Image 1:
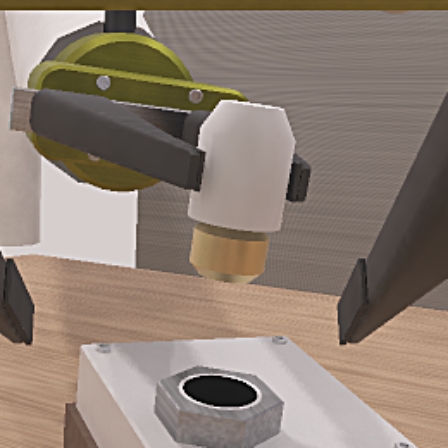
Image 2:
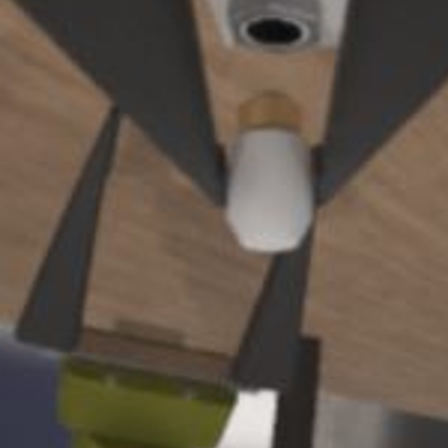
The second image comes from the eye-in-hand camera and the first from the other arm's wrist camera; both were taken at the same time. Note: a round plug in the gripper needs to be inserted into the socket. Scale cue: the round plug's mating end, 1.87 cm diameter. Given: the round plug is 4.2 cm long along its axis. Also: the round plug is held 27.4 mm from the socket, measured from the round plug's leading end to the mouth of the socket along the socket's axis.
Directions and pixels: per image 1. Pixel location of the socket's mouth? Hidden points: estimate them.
(220, 390)
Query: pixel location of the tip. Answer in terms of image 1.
(224, 276)
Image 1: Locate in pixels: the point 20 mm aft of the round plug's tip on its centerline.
(237, 196)
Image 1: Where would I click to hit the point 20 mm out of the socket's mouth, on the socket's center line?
(229, 316)
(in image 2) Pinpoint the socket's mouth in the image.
(274, 32)
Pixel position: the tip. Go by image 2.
(269, 101)
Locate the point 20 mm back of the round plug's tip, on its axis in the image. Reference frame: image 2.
(269, 166)
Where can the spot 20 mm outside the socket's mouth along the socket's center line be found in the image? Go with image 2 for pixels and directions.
(270, 89)
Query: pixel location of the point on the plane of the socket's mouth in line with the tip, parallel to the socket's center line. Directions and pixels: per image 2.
(275, 19)
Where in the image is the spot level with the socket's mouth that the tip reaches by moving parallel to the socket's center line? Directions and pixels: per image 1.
(212, 376)
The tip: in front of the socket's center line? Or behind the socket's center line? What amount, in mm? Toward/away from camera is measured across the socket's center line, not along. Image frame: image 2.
8.5 mm in front
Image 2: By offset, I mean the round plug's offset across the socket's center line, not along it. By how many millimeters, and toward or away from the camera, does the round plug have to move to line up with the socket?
8.5 mm away from the camera.
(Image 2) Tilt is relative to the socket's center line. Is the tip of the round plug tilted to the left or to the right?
The tip is tilted to the left.
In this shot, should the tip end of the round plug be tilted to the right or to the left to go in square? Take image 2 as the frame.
It should be tilted to the right.
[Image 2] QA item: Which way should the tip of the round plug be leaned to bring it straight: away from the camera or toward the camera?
The tip should be leaned 4° toward the camera.
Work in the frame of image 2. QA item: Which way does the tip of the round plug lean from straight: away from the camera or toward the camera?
The tip leans 4° away from the camera.
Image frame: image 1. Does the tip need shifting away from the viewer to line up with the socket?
No
